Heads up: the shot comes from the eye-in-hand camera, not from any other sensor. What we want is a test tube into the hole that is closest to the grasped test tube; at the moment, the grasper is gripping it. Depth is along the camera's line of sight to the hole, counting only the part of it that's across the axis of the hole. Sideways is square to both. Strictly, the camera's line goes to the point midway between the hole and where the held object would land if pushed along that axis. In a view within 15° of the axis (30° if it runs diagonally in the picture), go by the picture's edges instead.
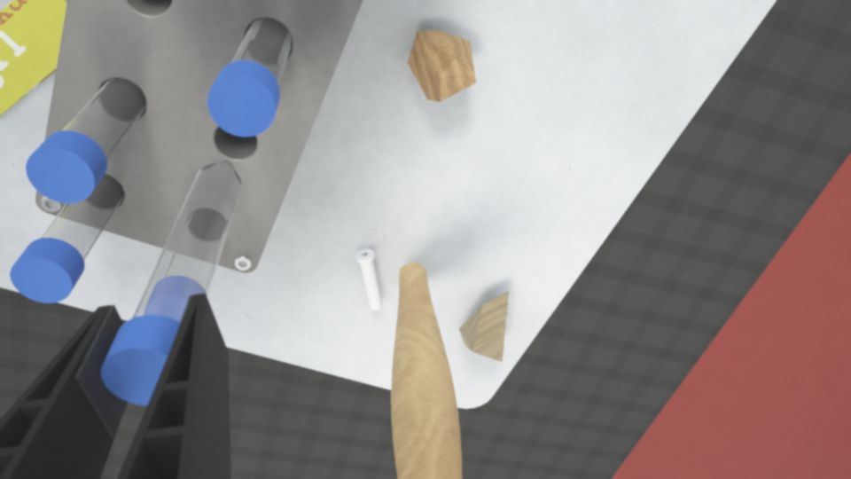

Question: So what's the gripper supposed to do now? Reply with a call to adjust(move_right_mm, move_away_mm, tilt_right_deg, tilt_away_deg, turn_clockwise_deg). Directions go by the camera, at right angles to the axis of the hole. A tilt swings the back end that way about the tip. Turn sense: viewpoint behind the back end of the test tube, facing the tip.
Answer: adjust(0.0, -0.1, 0, 0, 0)
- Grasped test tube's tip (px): [226, 164]
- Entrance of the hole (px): [235, 141]
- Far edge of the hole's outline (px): [228, 158]
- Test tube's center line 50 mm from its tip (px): [190, 257]
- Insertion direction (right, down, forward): [-0.07, -0.57, 0.82]
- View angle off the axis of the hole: 28°
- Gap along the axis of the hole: 16.8 mm
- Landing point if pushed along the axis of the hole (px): [235, 141]
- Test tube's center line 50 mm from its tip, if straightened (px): [190, 256]
